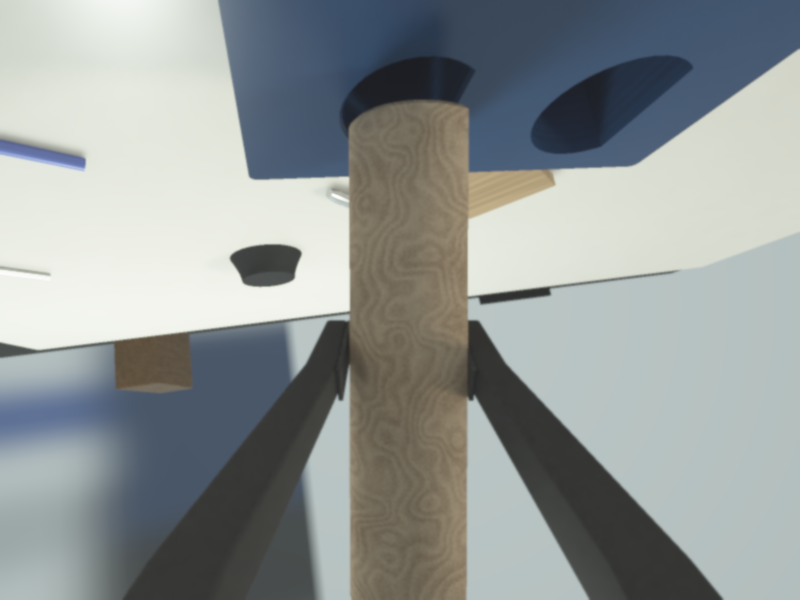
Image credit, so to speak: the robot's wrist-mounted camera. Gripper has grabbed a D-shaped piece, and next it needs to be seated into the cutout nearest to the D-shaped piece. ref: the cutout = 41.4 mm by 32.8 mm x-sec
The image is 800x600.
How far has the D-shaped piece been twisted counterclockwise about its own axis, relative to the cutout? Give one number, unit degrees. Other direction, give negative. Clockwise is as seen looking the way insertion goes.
14

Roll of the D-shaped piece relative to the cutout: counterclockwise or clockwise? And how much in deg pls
14° counterclockwise

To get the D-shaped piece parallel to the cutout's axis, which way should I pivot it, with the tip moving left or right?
Left

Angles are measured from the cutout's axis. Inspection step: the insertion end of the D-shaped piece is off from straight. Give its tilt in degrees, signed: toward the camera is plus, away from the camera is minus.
12°

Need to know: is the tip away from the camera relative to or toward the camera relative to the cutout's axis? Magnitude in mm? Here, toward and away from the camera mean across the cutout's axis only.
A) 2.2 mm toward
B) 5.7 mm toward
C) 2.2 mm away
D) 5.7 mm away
A

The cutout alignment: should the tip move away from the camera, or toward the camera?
Away

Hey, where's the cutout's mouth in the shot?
[412, 112]

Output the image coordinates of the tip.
[418, 128]

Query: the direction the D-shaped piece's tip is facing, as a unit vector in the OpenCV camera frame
[0.00, -1.00, -0.02]

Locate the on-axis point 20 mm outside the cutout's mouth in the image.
[423, 173]

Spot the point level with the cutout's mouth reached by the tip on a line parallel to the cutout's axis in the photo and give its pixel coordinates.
[414, 107]
